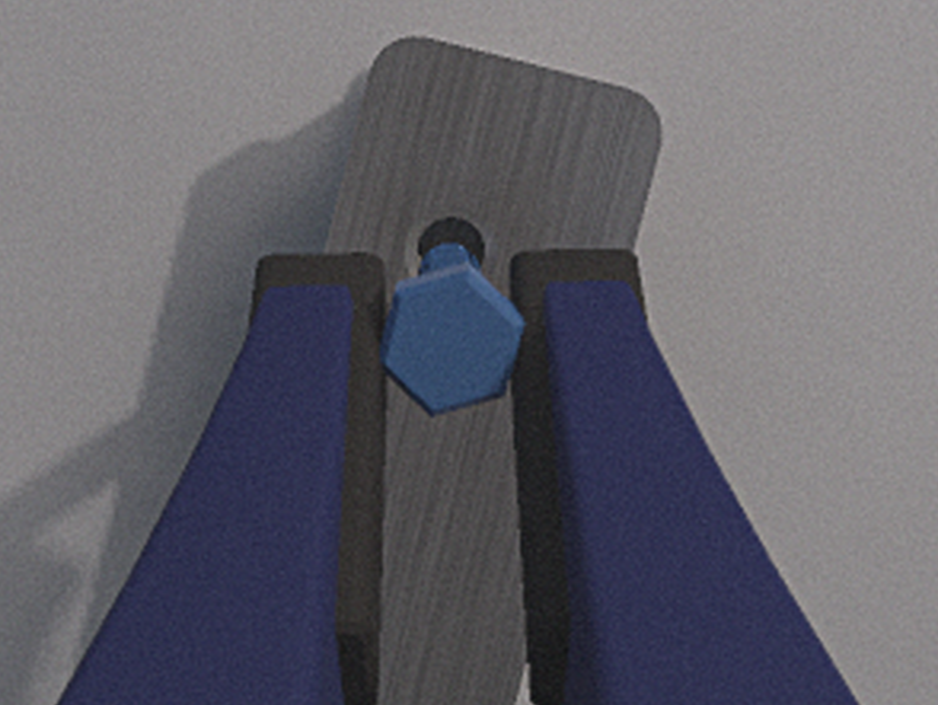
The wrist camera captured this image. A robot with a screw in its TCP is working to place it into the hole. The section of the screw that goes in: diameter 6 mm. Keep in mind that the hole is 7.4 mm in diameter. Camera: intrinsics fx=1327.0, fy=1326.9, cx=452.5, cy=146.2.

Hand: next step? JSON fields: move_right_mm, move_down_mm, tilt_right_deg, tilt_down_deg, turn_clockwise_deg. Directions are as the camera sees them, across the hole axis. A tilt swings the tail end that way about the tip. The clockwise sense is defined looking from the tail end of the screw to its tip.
{"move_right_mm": 0.3, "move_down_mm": 0.1, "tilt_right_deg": 0, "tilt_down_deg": 0, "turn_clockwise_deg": 0}
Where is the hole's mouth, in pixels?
[451, 252]
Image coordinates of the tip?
[449, 273]
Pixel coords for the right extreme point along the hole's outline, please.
[485, 252]
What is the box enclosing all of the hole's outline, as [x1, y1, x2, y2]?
[417, 218, 485, 286]
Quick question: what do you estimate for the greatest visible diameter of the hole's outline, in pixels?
69 px
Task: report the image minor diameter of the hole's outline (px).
68 px
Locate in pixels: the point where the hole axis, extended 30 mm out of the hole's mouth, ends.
[453, 299]
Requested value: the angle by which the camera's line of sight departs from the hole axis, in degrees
7.6°
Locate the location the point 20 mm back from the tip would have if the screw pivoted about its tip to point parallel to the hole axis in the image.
[450, 310]
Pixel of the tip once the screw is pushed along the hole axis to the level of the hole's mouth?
[448, 251]
